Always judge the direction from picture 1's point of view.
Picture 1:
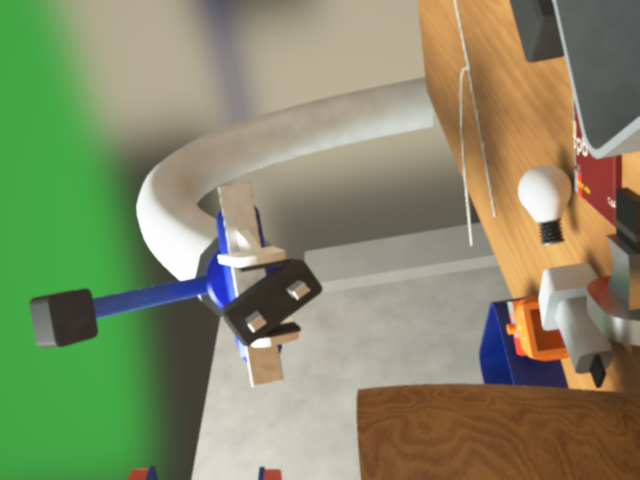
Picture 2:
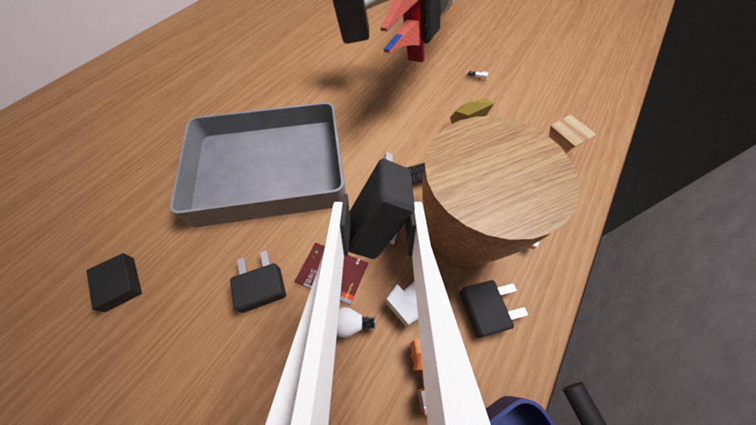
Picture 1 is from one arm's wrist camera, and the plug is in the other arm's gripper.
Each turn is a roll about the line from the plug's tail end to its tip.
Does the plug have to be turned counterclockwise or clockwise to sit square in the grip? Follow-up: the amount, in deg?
Clockwise, 26°
